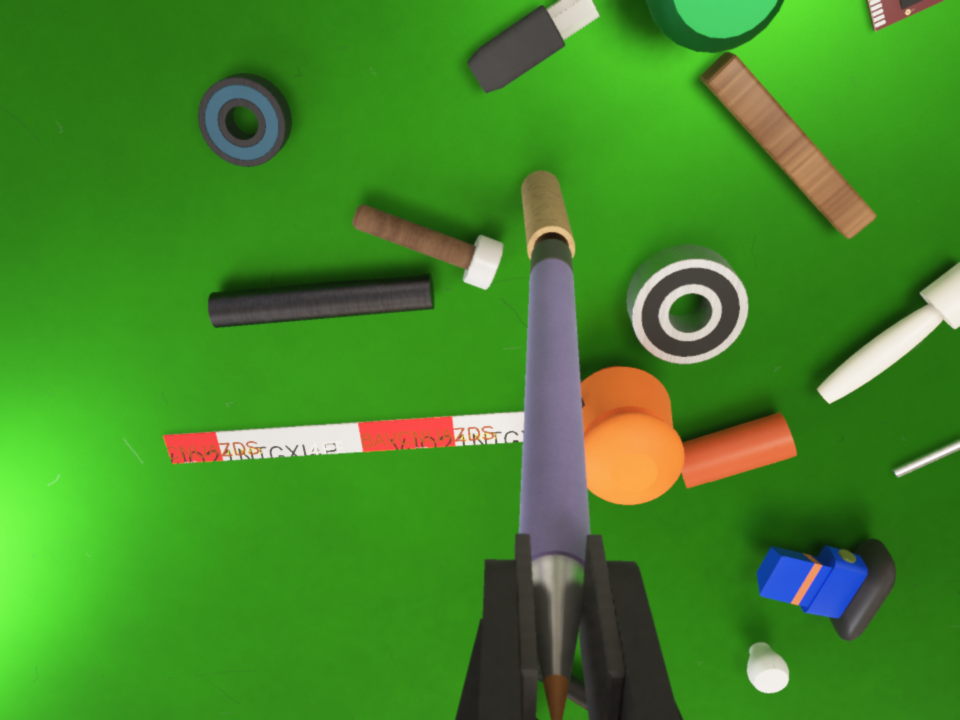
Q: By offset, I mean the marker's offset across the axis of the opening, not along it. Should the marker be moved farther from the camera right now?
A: Yes
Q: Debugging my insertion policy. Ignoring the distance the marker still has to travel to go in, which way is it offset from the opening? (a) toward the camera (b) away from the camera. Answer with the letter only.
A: a
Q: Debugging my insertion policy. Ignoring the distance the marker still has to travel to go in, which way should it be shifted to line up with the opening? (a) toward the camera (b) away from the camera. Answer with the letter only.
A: b
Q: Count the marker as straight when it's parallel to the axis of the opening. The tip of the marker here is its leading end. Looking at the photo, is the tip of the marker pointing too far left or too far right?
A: It's pointing too far right.
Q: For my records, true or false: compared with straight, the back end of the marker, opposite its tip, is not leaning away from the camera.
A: False
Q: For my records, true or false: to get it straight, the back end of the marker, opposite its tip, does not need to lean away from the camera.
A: True
